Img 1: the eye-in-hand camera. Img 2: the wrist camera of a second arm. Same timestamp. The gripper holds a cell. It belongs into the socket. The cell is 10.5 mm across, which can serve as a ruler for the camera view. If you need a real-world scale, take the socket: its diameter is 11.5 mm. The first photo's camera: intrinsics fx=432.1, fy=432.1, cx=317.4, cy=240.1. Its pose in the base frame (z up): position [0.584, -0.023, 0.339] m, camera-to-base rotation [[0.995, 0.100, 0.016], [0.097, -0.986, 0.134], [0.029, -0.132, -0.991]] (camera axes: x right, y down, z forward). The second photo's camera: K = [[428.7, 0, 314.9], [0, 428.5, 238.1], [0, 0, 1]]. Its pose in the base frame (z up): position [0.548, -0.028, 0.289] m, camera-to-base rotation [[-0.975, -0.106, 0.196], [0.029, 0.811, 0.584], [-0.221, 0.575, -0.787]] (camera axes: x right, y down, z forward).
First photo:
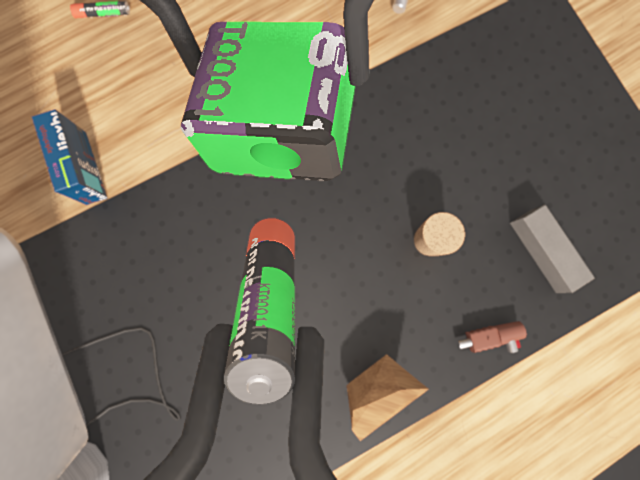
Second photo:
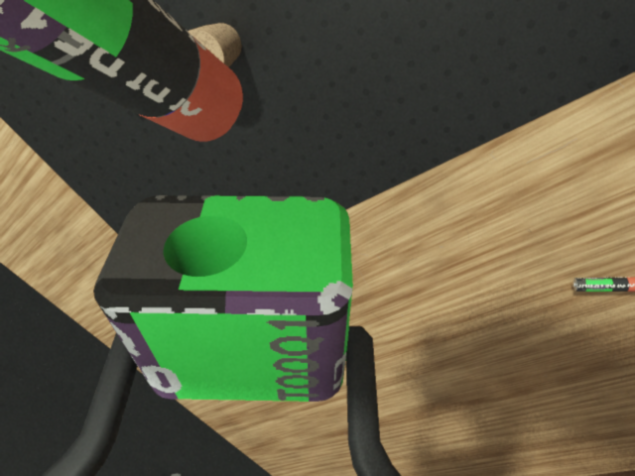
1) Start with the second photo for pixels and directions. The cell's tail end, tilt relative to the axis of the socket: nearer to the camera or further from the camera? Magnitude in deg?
36° nearer
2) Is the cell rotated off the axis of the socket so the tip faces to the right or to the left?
right
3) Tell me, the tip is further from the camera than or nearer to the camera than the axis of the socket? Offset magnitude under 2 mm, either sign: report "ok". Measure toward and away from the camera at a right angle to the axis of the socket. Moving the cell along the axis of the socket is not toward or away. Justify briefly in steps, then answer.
The second photo: tip at [207, 102], socket at [205, 244]
The first photo: tip at [272, 237], socket at [275, 156]
Let g be the gap along the axis, d the offset away from the second photo's camera, and s the offset to the right in the second photo
s ≈ 4.5 mm
In the second photo it looks 18.0 mm out along the axis: 0.7 g + 0.71 d - 0.04 s = 18.0
In the first photo it looks 3.2 mm across the axis (right is positive): 0.62 d - 0.78 s = 3.2
Solving: g = 15.0 mm, d = 10.8 mm
Final answer: further
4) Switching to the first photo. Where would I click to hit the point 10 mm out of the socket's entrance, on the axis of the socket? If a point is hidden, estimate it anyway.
[266, 197]
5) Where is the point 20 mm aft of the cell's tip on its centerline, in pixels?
[267, 287]
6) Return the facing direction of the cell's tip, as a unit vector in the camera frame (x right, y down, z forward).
[-0.05, -0.49, 0.87]
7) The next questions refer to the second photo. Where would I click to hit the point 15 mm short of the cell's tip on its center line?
[128, 50]
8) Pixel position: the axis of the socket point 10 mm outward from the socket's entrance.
[190, 188]
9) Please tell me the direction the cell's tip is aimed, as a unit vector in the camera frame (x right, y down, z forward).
[0.28, 0.04, 0.96]
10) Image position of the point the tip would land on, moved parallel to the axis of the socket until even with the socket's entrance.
[225, 189]
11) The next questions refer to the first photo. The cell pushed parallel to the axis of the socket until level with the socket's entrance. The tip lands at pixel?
[283, 180]
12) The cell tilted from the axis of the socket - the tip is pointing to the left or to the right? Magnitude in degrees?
2° left
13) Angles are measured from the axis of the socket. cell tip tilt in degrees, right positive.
-2
